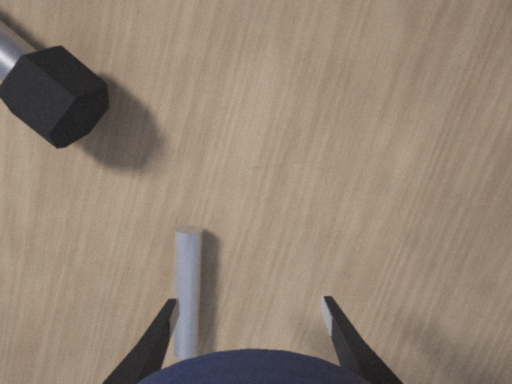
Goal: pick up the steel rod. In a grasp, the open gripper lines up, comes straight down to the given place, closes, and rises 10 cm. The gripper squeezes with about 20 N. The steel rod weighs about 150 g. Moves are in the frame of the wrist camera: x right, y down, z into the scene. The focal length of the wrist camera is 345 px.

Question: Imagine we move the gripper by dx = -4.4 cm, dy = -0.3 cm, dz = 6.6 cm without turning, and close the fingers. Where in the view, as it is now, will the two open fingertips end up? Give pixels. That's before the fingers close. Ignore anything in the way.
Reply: (134, 267) and (234, 266)

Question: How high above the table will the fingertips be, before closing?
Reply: 0.4 cm

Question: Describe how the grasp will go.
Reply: It's held firmly, and lifts cleanly.

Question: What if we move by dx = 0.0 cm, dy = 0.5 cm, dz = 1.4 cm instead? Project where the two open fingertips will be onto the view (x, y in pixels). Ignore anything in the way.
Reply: (185, 306) and (316, 305)

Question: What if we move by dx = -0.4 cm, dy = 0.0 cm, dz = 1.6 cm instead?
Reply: (179, 294) and (307, 292)

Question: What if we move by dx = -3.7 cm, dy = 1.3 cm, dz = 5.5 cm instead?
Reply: (138, 296) and (243, 295)

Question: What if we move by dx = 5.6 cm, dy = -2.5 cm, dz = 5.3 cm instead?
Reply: (291, 234) and (396, 233)

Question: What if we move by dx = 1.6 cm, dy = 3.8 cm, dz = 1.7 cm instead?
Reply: (220, 370) and (347, 367)

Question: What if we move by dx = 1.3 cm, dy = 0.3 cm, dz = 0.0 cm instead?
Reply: (209, 313) and (350, 311)

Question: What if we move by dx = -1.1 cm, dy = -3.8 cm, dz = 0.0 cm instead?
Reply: (153, 221) and (296, 219)
